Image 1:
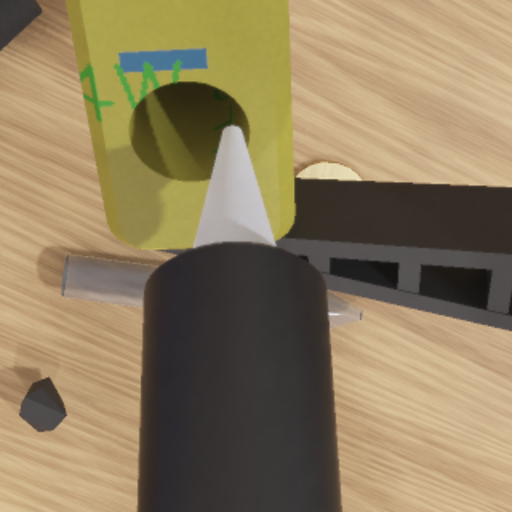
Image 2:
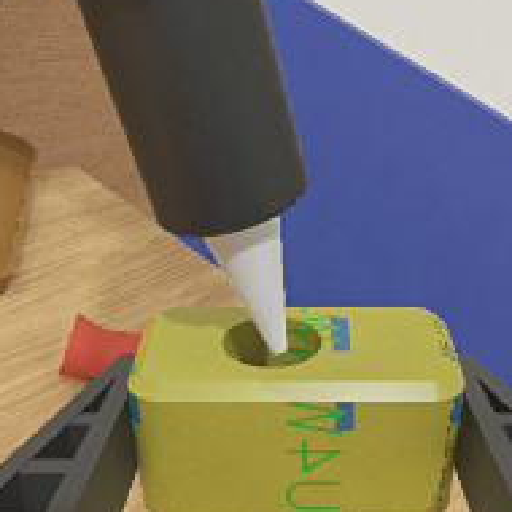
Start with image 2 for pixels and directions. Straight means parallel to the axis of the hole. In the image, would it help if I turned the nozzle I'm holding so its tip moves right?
No

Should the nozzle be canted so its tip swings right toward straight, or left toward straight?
Left

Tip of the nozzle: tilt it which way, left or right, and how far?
14° to the left

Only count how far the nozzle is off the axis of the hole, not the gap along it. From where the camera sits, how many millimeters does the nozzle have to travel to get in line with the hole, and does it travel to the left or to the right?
1.0 mm, to the left

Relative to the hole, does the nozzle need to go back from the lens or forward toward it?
Back from the lens, 5.3 mm.

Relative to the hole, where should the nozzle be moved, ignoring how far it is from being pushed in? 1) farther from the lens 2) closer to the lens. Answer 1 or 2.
1
